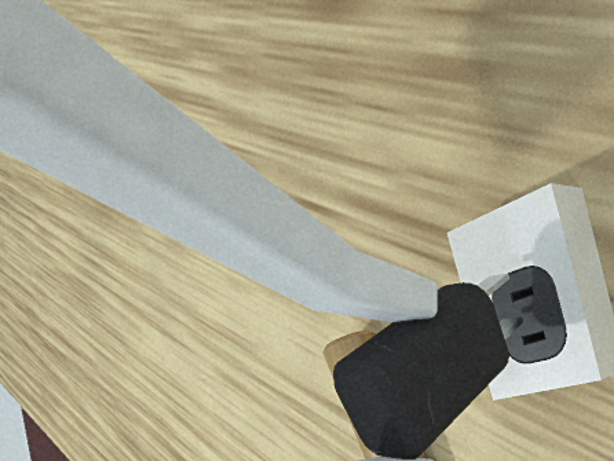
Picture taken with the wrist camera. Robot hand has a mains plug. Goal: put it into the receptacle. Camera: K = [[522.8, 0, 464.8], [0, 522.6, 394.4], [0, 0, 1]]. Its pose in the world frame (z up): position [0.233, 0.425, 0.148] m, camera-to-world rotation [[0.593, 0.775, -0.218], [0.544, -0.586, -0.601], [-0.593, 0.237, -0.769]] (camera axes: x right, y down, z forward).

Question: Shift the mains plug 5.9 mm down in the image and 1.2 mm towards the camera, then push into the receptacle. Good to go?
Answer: Not yet. Tilt the mains plug's back end 19° up in the image and 4° towards the camera, pivoting on its tip. Roll it 10° counterclockwise, as seen from its back end. Then make that move, and slide it straight in.

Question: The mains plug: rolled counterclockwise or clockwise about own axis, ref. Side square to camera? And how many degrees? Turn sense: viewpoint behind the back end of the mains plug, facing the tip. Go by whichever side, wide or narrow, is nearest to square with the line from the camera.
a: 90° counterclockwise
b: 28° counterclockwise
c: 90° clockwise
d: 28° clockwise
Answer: d

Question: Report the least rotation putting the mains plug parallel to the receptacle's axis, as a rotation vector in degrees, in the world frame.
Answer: [-13, -14, 0]

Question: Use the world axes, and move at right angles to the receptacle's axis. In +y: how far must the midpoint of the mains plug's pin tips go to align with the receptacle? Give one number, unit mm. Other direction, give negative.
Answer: -2.2

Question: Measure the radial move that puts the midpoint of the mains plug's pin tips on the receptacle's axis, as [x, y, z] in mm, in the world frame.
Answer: [5.6, -2.2, 0.0]

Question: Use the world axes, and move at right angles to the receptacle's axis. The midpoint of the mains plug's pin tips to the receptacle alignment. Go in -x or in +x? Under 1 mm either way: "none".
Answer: +x

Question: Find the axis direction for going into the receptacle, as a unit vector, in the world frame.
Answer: [0.00, 0.00, -1.00]

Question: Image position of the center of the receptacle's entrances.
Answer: (527, 316)

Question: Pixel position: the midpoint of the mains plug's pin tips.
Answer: (506, 298)

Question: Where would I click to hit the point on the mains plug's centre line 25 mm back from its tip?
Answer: (456, 342)

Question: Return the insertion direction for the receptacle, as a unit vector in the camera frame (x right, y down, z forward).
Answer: [0.59, -0.24, 0.77]

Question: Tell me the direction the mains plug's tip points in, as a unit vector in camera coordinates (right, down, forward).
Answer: [0.54, -0.54, 0.64]

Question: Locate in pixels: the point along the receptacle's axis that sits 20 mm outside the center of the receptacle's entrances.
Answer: (487, 325)

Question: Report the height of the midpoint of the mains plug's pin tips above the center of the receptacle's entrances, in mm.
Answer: 7.0

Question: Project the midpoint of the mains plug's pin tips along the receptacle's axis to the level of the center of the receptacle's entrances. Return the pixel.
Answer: (520, 296)

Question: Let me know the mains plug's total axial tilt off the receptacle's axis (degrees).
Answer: 19
